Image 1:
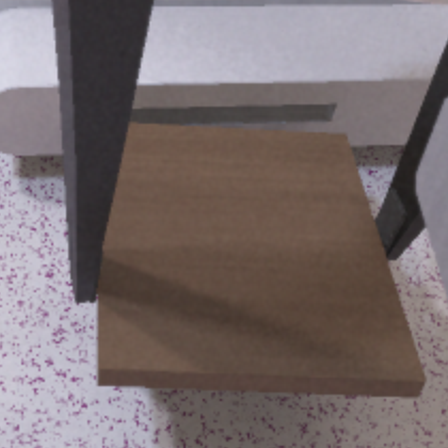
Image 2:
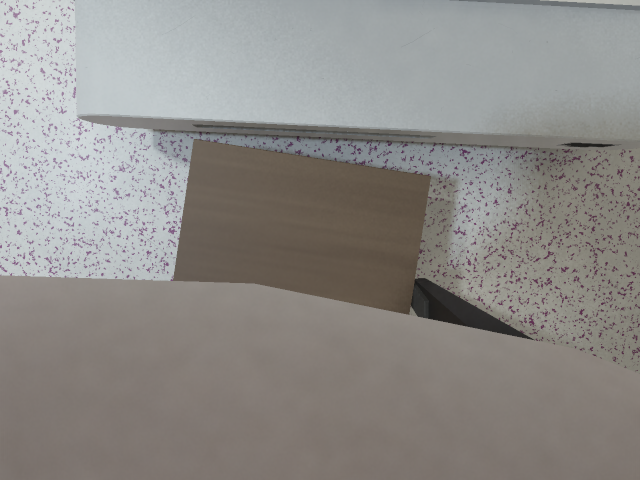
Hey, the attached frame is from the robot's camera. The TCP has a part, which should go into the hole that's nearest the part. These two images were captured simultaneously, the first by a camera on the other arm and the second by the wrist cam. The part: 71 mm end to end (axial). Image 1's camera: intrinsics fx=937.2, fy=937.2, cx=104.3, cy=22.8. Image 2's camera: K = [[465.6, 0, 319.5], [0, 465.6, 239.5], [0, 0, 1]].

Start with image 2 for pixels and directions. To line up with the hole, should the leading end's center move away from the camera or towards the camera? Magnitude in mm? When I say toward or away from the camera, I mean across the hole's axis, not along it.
0 mm
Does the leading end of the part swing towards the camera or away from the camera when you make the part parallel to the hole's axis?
towards
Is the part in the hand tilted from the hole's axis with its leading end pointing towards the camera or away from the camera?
away
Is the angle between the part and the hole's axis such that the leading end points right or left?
right
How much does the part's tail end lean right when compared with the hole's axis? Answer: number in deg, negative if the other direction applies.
-6.2
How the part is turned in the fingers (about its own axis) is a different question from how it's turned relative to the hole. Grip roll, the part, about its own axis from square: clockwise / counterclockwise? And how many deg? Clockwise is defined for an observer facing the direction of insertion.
clockwise, 1.0 deg
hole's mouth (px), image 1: (215, 115)
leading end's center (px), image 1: (221, 135)
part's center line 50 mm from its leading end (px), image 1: (247, 294)
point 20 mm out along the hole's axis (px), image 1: (231, 174)
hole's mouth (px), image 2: (314, 131)
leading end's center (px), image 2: (313, 159)
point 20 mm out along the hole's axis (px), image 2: (311, 206)
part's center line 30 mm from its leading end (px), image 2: (296, 269)
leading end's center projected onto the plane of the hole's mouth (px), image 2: (314, 131)
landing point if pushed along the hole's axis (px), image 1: (215, 115)
